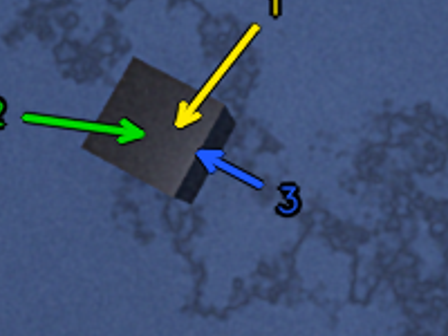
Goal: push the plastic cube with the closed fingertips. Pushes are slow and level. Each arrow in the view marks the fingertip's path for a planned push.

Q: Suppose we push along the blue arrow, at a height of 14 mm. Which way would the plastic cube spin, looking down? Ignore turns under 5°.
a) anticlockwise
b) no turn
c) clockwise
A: b
